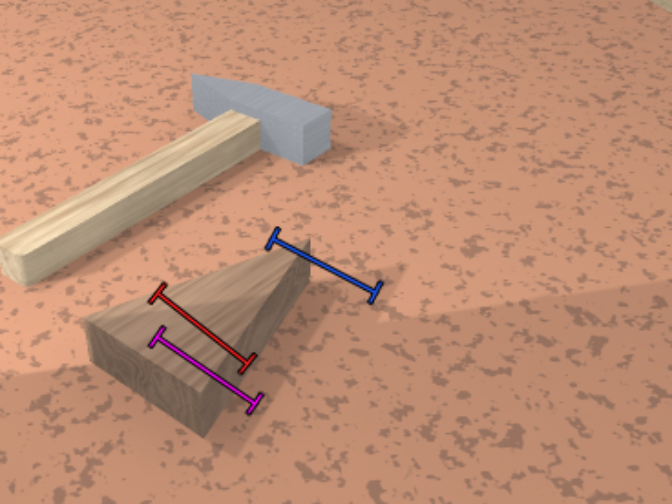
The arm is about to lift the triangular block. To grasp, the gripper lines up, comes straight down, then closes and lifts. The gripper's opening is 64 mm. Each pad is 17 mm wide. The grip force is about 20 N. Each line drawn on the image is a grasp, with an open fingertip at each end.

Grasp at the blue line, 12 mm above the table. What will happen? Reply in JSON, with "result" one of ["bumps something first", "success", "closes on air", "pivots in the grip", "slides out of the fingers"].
{"result": "success"}
